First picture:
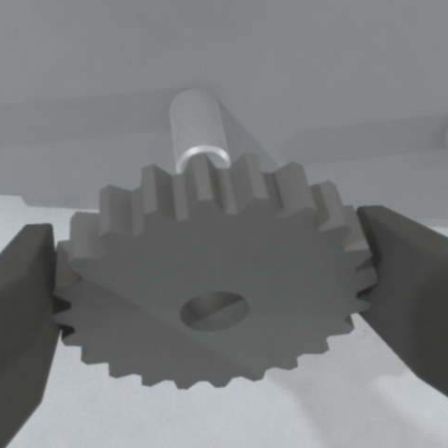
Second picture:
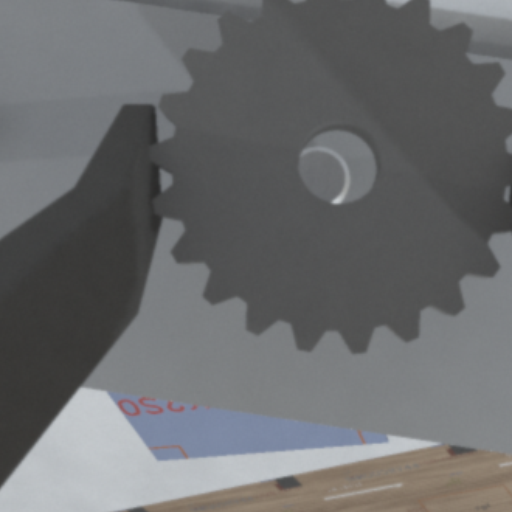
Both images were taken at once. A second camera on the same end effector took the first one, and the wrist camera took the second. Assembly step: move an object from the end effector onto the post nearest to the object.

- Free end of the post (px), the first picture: (203,169)
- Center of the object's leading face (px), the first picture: (208,268)
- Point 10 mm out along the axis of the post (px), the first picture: (209,201)
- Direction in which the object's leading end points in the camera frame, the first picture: [-0.08, -0.75, 0.66]
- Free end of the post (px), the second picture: (317,178)
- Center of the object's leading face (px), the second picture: (337,169)
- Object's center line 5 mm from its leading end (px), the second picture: (338,165)
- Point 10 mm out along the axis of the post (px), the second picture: (318,172)
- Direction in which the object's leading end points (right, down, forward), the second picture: [-0.01, 0.10, 1.00]
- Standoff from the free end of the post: 28.9 mm
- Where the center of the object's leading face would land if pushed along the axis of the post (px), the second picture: (331,186)
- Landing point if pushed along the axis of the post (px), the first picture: (192,164)

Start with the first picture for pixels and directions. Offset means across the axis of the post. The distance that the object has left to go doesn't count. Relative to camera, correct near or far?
Far

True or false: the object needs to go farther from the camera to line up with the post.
True

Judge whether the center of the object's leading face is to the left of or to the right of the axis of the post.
Left

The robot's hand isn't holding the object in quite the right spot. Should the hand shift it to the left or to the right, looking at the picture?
It should shift it to the right.

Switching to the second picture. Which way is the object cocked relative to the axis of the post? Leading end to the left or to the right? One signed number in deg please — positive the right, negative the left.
0

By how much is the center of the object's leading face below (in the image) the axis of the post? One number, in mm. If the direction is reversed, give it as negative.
+1.6

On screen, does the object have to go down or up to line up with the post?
Up

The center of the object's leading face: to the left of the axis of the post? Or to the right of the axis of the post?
Right

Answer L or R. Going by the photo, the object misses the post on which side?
R
